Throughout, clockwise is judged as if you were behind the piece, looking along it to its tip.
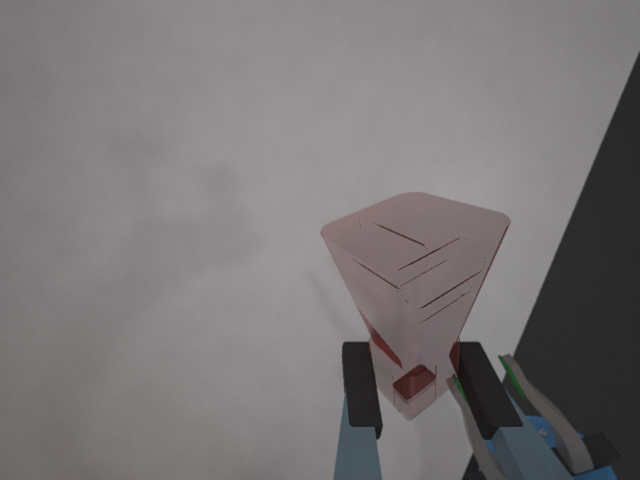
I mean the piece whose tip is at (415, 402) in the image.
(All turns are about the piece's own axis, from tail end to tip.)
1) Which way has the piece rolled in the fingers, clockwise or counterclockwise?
counterclockwise
